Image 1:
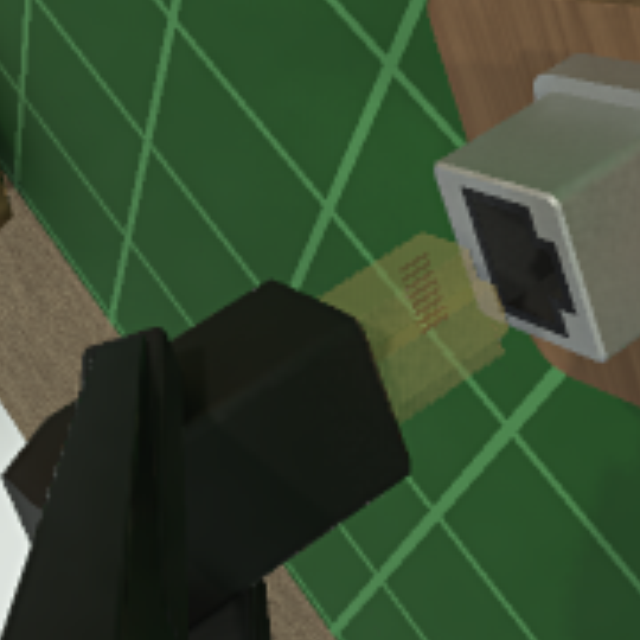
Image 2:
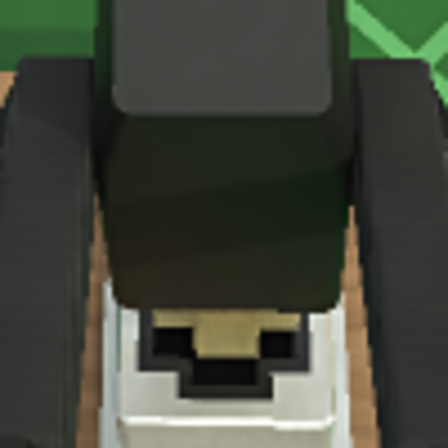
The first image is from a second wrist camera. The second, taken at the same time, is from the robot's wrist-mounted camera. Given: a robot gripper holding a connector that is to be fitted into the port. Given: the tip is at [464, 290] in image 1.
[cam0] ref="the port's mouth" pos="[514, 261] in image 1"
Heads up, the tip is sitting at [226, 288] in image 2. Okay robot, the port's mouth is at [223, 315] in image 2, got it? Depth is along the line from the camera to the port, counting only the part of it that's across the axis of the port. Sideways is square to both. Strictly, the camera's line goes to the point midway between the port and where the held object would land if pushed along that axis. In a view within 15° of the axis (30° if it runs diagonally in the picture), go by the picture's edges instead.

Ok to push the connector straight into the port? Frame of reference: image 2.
Yes. It's lined up and straight, so guide it straight in.
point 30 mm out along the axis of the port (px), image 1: [268, 422]
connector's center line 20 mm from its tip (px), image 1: [299, 399]
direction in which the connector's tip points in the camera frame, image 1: [0.83, -0.44, 0.33]
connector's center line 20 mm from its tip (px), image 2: [224, 191]
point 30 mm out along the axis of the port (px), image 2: [221, 172]
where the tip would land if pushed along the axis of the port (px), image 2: [226, 314]
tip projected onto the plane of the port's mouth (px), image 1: [513, 258]
